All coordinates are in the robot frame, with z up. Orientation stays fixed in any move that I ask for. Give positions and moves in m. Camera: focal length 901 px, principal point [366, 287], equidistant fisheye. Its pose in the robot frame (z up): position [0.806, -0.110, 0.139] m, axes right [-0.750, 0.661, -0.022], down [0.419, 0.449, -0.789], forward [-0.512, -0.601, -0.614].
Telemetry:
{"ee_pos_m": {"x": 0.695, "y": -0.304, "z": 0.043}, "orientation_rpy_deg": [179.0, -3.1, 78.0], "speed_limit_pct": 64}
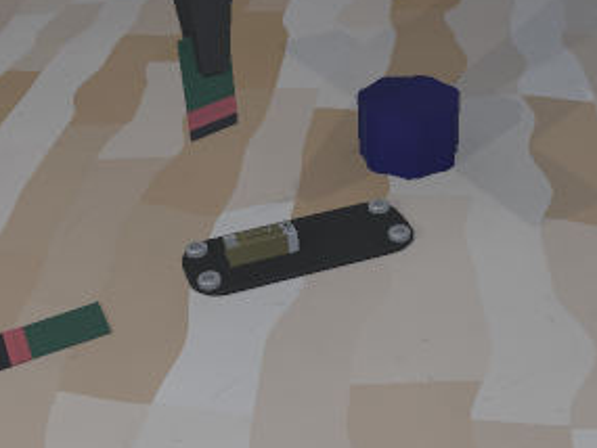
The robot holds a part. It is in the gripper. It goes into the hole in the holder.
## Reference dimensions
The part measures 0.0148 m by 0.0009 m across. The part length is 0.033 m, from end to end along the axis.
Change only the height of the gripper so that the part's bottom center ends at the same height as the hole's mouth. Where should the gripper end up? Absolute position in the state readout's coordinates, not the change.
{"x": 0.695, "y": -0.304, "z": 0.015}
